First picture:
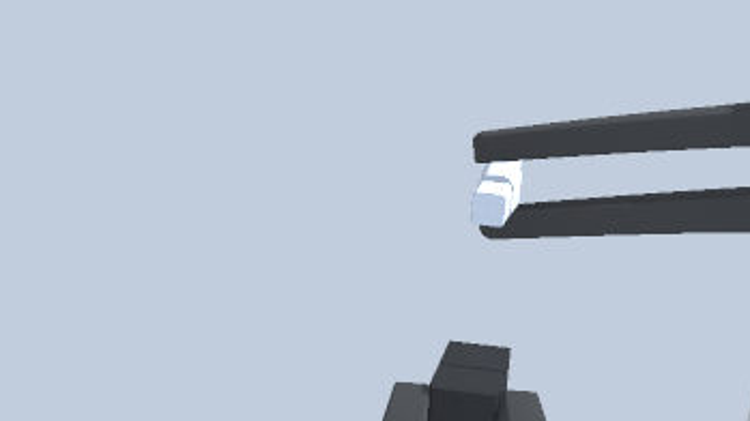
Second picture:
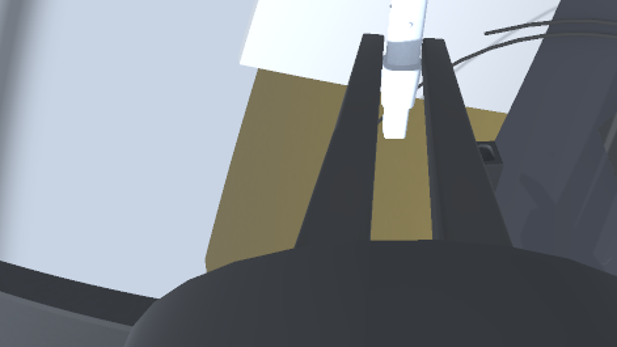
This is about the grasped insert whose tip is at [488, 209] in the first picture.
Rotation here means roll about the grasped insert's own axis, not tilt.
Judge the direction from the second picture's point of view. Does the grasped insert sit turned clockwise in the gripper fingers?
no
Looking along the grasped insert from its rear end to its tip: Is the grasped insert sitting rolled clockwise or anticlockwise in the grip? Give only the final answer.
anticlockwise
